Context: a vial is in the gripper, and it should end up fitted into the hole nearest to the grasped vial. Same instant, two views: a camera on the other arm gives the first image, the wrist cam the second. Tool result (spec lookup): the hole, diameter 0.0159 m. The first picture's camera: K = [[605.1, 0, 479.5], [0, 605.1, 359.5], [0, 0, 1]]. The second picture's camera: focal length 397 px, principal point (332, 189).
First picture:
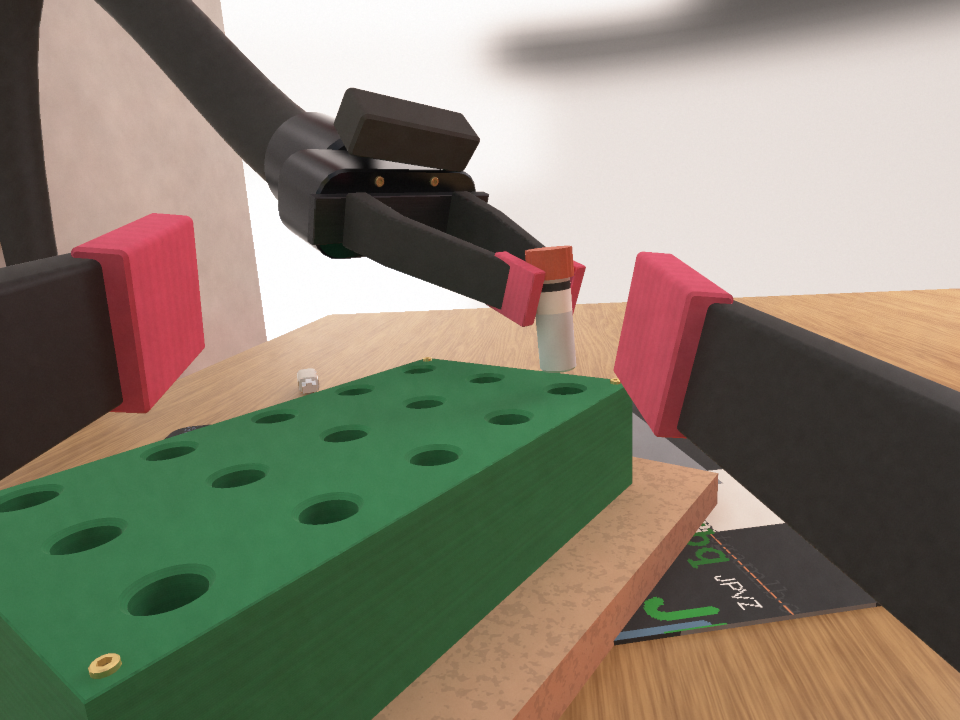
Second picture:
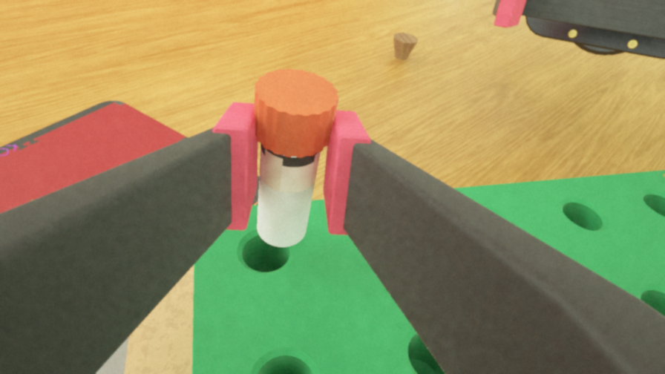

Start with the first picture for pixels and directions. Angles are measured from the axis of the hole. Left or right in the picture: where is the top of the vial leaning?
Left
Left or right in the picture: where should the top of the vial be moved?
Right
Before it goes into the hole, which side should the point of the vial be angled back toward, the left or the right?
It should be angled back toward the left.
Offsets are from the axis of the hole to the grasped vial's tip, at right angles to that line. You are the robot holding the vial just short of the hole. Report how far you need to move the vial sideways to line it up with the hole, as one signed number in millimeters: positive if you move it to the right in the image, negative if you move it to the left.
+2.6 mm
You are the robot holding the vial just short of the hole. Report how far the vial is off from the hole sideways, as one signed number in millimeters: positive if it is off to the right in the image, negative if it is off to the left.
-2.6 mm
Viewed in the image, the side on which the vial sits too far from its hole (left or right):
Left
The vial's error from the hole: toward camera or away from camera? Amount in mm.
Toward camera, 4.1 mm.
